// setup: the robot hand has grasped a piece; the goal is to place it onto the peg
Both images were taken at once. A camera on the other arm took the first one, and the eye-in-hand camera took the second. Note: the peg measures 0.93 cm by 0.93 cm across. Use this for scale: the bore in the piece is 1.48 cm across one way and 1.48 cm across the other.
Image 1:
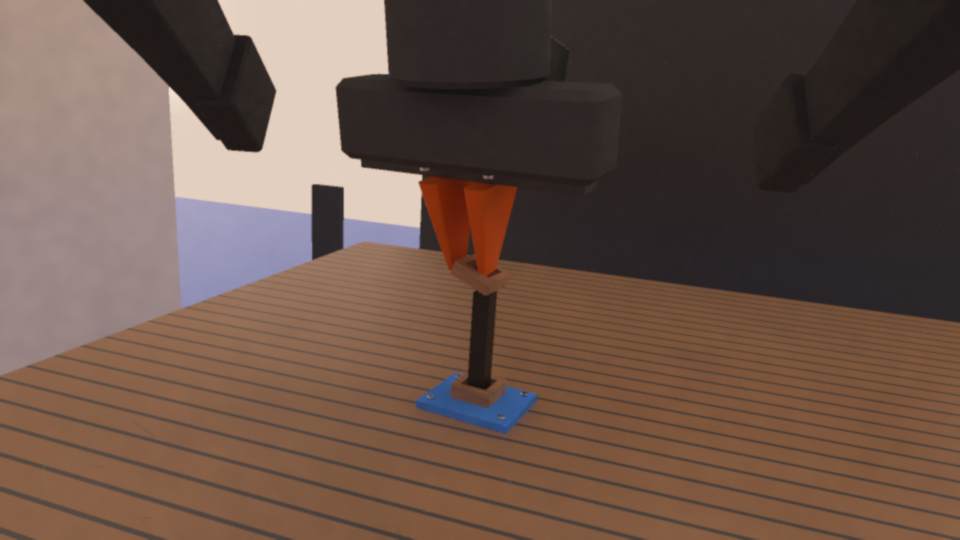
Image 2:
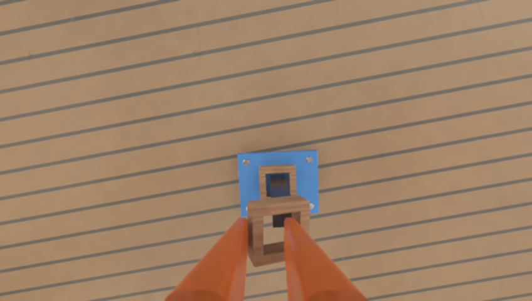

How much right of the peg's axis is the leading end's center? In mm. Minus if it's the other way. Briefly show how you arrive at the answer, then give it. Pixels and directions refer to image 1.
Leading end at [478, 280], peg at [485, 291]
Gap along the axis ≈ 5.4 mm
Pushed straight on, it lands at [477, 290]
Its miss has a component of 7.8 px left
Scale that way ≈ 1.95 px/mm
Offset = 7.8 / 1.95 = 4.0 mm
So: -4.0
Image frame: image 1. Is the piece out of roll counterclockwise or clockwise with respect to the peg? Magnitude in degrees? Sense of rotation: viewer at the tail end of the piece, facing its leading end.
3° clockwise
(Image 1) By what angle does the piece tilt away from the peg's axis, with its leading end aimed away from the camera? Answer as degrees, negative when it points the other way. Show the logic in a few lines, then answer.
Leading end at [478, 280]
10 mm back along its center line: [485, 263]
If it were straight, that would be at [479, 261]
The difference has a component of 0.7 px toward the camera
At about 0.47 px/mm, that's 0.7 / 0.47 = 1.5 mm
Its tail end leans asin(1.5 / 10) = 9° that way, so its leading end points away from the camera
So: +9
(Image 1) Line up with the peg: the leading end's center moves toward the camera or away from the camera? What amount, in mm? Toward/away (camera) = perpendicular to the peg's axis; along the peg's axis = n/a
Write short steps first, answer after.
Image 1: leading end at [478, 280], peg at [485, 291]
Image 2: leading end at [274, 225], peg at [283, 216]
Let g be the gap along the axis, d the offset away from image 1's camera, and s the offset to the right in image 1
s ≈ -4.0 mm
In image 1 it looks 5.4 mm out along the axis: 0.96 g + 0.28 d = 5.4
In image 2 it looks 2.6 mm out along the axis: 0.38 g - 0.88 d - 0.27 s = 2.6
Solving: g = 5.4 mm, d = 0.6 mm
So: 0.6 mm toward
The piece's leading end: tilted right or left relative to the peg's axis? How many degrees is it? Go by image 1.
18° left
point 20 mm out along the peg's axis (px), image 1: [487, 253]
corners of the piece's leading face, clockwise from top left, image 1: [449, 273], [471, 265], [506, 286], [485, 296]
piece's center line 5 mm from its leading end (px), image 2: [279, 230]
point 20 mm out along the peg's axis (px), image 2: [287, 239]
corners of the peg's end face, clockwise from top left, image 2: [271, 206], [294, 205], [295, 226], [272, 227]
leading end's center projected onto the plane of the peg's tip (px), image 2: [274, 219]
